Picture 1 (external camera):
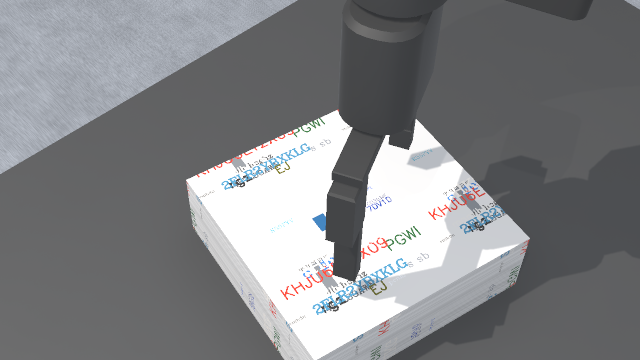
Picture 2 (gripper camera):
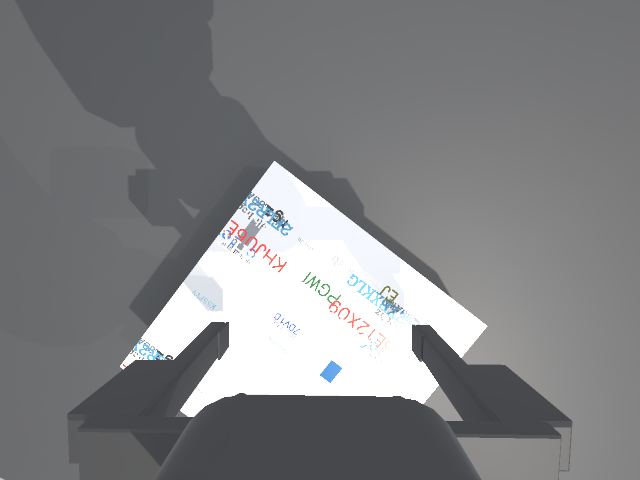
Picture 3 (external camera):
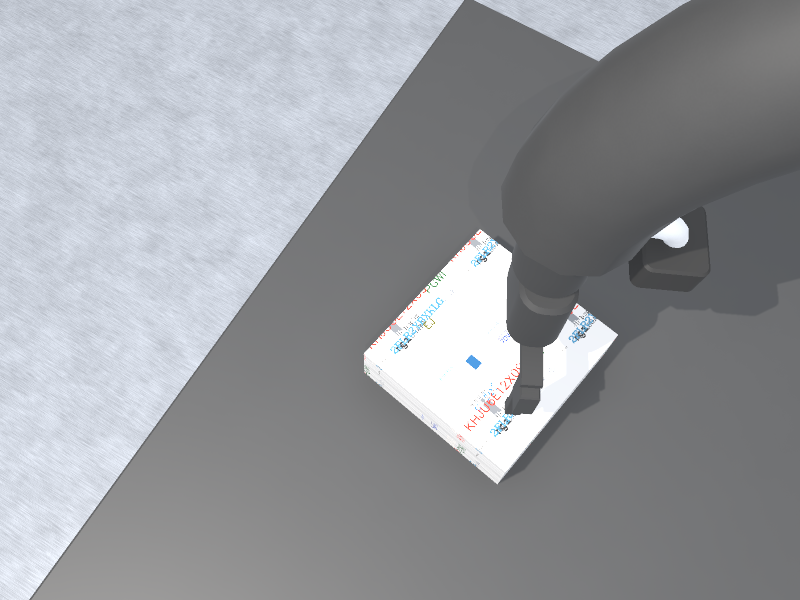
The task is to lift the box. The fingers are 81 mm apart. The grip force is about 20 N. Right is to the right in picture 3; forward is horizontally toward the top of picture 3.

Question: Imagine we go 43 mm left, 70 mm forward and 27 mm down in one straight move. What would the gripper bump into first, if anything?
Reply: The box
